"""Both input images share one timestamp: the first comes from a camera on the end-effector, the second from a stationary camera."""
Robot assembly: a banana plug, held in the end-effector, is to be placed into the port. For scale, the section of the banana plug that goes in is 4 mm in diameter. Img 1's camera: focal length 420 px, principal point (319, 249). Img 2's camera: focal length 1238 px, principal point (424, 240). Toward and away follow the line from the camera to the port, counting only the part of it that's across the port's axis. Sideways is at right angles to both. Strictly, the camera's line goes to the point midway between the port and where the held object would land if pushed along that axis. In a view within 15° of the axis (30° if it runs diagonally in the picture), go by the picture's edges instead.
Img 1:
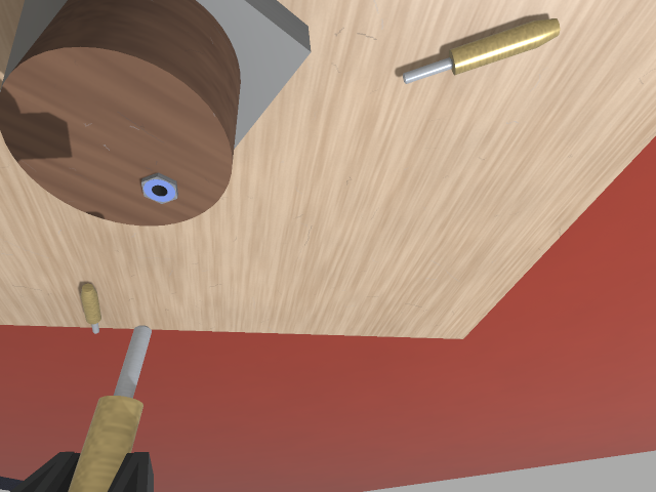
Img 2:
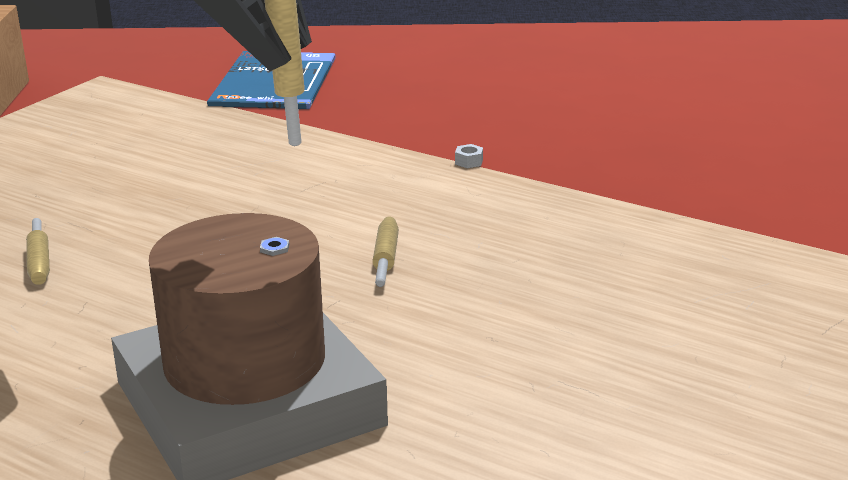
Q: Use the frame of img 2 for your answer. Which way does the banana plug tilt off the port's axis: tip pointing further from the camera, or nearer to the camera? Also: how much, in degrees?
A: further, 3°
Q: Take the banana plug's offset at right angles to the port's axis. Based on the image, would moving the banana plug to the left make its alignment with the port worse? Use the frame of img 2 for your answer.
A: No
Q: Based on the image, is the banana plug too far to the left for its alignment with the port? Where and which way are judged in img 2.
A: No
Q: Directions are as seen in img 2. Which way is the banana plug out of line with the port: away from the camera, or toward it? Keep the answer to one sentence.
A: It is out of line toward the camera.
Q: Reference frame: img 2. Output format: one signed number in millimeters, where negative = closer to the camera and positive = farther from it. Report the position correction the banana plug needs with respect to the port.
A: 5.3
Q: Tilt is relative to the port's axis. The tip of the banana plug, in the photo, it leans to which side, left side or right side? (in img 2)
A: right
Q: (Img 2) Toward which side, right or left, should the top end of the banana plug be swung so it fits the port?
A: right
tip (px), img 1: (143, 328)
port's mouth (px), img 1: (159, 190)
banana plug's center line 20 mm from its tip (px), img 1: (118, 412)
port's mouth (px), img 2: (274, 244)
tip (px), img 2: (295, 144)
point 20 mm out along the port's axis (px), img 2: (270, 188)
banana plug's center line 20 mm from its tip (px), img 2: (289, 84)
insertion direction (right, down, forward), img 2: [0.01, 0.88, 0.47]
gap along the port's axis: 37.1 mm
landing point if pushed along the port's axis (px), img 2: (302, 249)
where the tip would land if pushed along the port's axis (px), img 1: (168, 216)
